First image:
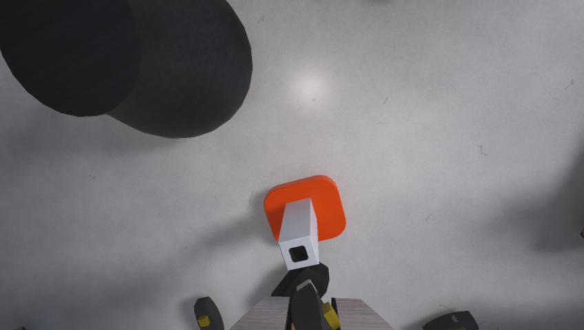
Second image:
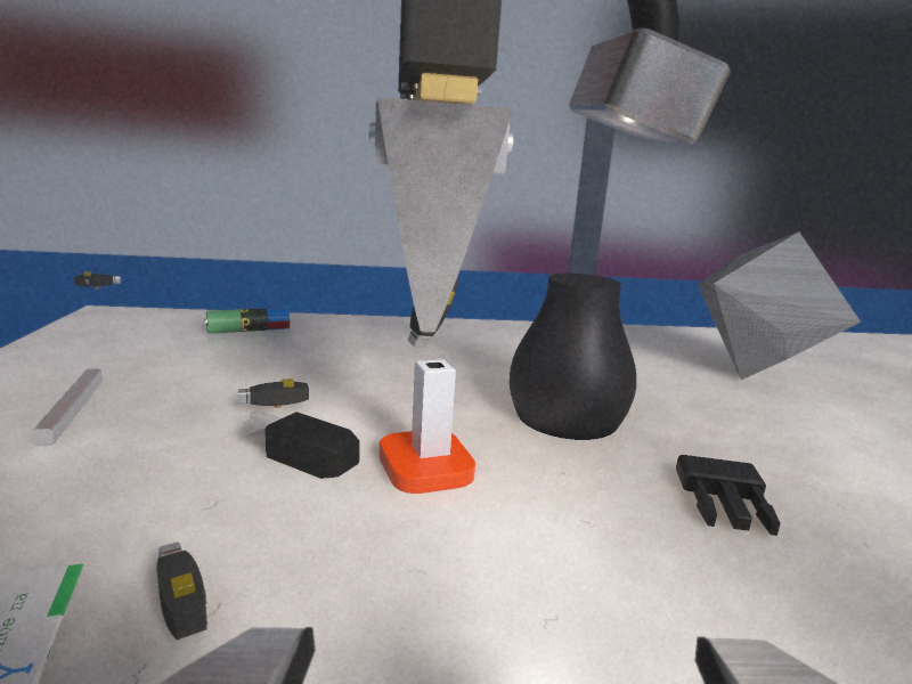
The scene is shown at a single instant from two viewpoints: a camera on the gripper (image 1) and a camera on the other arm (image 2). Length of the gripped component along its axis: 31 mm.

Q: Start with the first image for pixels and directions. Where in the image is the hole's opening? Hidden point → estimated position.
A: [298, 254]
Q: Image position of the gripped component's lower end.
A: [306, 289]
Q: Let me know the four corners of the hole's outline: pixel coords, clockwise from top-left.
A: [287, 248], [304, 244], [309, 259], [292, 263]
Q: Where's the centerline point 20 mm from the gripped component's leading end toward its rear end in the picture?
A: [313, 322]
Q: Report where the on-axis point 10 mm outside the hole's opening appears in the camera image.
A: [297, 272]
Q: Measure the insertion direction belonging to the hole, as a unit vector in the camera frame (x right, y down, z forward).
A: [0.06, -0.27, 0.96]
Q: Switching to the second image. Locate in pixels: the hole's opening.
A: [435, 365]
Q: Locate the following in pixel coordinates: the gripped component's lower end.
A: [416, 344]
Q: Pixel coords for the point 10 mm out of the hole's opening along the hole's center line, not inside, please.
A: [436, 339]
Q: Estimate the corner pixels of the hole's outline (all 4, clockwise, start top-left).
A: [424, 363], [440, 362], [445, 367], [429, 368]
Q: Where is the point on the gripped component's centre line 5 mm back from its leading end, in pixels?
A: [421, 332]
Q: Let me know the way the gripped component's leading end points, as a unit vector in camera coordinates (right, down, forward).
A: [-0.37, 0.86, 0.35]
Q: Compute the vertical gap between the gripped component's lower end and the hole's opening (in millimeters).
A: 9.0 mm
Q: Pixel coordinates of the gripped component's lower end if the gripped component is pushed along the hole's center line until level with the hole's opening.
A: [415, 367]
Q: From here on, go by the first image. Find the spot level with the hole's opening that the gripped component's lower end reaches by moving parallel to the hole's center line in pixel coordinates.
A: [307, 271]
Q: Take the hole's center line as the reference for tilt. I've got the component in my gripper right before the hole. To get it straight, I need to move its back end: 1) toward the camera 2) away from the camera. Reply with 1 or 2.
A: 2
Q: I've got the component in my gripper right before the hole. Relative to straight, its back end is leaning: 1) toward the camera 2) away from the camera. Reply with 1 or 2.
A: 1
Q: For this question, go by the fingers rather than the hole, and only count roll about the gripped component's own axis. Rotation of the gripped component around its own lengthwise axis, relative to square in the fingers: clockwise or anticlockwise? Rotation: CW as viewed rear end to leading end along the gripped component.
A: anticlockwise
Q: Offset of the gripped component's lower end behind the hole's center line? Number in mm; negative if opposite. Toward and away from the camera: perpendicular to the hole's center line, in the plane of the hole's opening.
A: 7.3
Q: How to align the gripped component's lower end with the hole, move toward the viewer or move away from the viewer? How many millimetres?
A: toward, 7.3 mm
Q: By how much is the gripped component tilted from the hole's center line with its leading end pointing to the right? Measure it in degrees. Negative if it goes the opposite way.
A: -5
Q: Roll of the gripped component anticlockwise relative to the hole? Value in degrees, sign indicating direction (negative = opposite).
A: 16
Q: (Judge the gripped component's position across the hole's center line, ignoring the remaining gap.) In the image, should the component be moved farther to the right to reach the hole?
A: No
